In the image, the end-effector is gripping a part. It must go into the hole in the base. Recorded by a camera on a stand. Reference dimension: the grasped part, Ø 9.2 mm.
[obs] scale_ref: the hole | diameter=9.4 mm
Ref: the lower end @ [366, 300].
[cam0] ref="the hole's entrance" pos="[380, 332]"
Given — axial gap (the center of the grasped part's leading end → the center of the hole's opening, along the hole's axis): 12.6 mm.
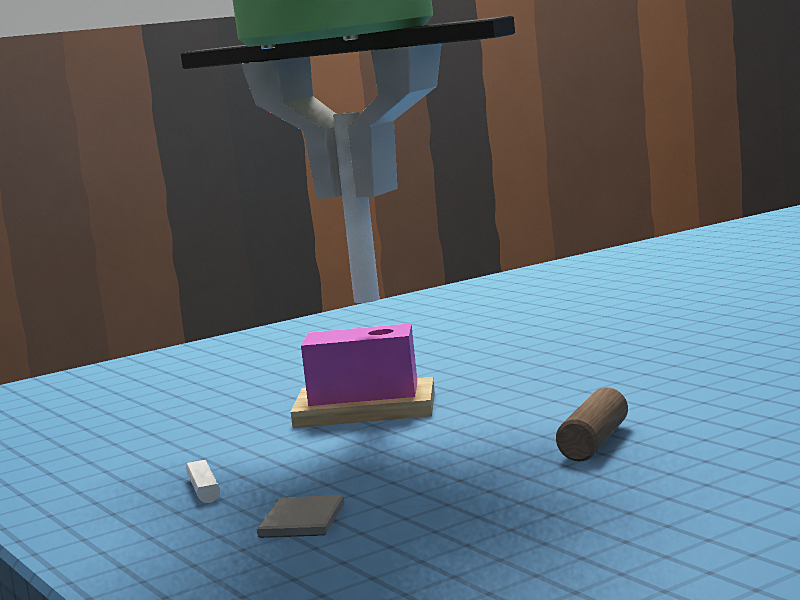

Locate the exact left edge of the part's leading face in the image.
[354, 301]
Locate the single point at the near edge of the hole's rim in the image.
[381, 334]
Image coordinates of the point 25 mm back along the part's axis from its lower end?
[359, 231]
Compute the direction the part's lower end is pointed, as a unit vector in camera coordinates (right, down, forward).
[0.10, 0.98, 0.19]
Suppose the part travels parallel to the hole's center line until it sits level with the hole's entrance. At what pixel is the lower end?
[370, 334]
